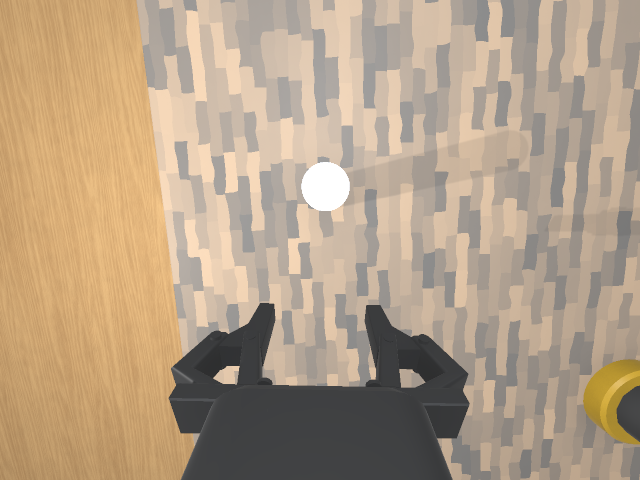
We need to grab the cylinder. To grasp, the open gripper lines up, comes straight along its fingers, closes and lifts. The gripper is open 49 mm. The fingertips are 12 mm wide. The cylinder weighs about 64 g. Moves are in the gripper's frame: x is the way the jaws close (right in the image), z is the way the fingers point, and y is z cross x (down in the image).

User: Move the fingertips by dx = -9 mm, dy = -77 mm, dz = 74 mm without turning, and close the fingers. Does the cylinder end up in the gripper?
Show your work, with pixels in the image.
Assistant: Open fingertips: (275, 153) and (344, 154)
Their height above the table: 77 mm
Way in: clear.
The fingers overlap it by 18 mm from their tips.
They only catch its edge, so the first finger pushes it aside.
Answer: No
